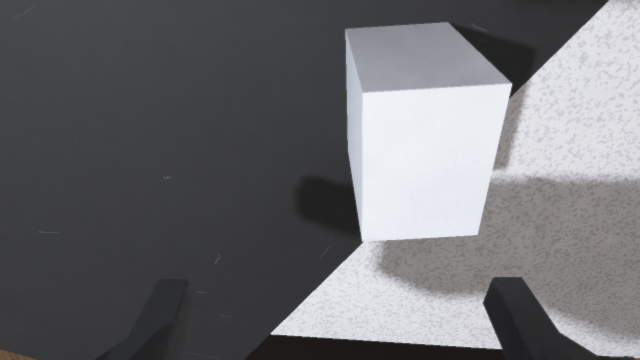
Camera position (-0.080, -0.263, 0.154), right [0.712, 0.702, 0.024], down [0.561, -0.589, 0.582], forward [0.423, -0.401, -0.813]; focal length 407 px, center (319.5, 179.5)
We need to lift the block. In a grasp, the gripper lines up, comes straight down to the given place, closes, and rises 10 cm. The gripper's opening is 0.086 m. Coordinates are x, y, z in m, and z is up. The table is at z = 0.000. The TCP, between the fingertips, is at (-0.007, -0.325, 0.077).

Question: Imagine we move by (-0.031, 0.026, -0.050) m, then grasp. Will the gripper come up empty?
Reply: Yes

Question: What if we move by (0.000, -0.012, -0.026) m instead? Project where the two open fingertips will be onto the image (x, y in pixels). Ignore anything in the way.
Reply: (190, 249) and (433, 248)
